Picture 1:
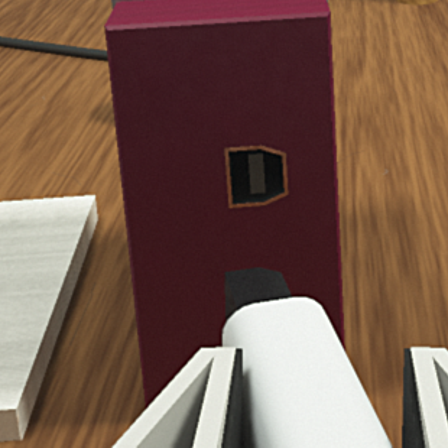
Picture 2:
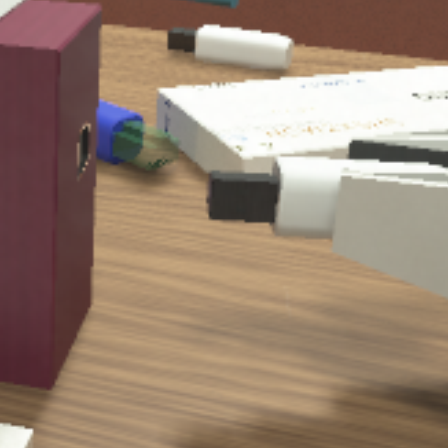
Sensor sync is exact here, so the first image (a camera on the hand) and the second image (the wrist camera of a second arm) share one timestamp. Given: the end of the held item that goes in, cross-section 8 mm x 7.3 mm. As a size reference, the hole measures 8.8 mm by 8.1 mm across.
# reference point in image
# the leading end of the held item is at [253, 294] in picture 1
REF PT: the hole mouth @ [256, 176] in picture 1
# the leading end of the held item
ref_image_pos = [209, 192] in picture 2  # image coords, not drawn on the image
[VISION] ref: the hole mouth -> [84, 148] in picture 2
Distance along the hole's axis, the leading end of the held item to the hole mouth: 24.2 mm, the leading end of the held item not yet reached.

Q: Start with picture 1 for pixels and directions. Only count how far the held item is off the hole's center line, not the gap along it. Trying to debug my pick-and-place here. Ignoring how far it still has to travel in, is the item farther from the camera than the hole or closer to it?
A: Farther
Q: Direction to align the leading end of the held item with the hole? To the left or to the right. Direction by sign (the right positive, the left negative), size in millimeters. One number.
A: 1
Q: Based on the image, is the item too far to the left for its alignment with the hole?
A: Yes
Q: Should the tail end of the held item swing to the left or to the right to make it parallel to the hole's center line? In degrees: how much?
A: 11° left
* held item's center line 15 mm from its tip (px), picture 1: [280, 365]
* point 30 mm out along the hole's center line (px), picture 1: [260, 280]
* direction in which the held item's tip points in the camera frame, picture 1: [-0.27, -0.26, 0.93]
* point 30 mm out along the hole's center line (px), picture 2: [243, 166]
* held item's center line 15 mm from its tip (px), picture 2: [290, 196]
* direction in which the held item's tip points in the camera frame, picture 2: [-1.00, -0.06, 0.04]
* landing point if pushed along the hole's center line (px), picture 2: [81, 177]
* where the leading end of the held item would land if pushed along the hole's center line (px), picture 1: [251, 209]
